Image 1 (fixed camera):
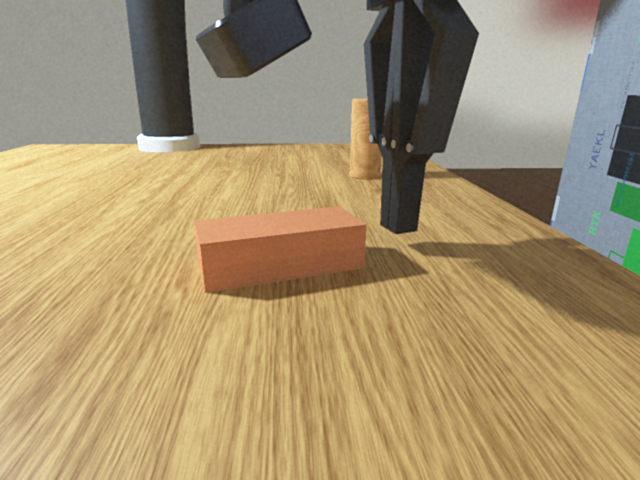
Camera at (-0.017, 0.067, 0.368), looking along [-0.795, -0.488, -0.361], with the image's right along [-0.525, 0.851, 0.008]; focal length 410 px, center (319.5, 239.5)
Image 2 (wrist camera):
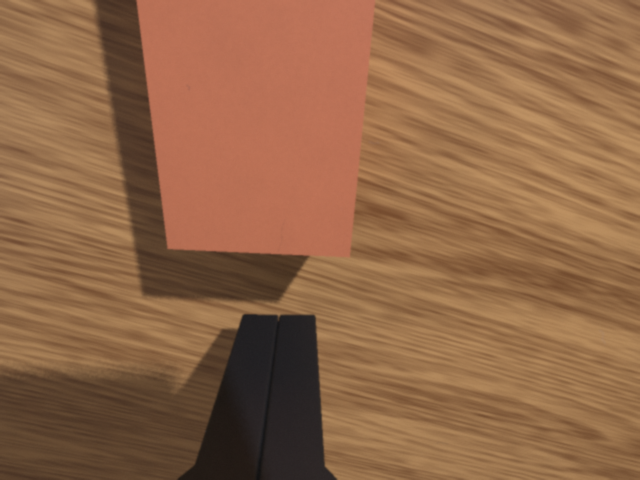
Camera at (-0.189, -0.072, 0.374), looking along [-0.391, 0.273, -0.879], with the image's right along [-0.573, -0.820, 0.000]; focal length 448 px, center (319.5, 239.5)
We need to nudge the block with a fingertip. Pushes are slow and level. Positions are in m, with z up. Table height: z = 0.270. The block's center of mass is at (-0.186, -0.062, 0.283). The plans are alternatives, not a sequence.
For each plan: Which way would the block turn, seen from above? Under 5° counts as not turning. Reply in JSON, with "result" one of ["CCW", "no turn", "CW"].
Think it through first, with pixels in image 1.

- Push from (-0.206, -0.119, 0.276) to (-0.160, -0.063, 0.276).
Center of mass: (280, 244)
Path: (230, 227) to (247, 272)
Looking along the push, its line passes 0.021 m right of the center of mass.
Pushing on the right turns it counterclockwise.
Answer: {"result": "CCW"}

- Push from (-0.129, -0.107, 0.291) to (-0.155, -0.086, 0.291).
Center of mass: (280, 244)
Path: (136, 247) to (206, 239)
The line of the push goes through the center of mass.
That leaves almost no lever to turn it.
Answer: {"result": "no turn"}

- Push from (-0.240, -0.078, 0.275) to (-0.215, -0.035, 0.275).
Center of mass: (280, 244)
Path: (309, 225) to (347, 251)
Looking along the push, its line passes 0.039 m left of the center of mass.
Pushing on the left turns it clockwise.
Answer: {"result": "CW"}

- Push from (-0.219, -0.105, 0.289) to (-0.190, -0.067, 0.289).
Center of mass: (280, 244)
Path: (258, 206) to (276, 229)
The line of the push goes through the center of mass.
That leaves almost no lever to turn it.
Answer: {"result": "no turn"}

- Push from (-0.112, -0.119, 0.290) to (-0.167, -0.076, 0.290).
Center of mass: (280, 244)
Path: (89, 256) to (237, 238)
Looking along the push, its line passes 0.001 m right of the center of mass.
That leaves almost no lever to turn it.
Answer: {"result": "no turn"}

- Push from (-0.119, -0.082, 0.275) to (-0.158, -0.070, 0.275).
Center of mass: (280, 244)
Path: (158, 298) to (236, 272)
The line of the push goes through the center of mass.
That leaves almost no lever to turn it.
Answer: {"result": "no turn"}
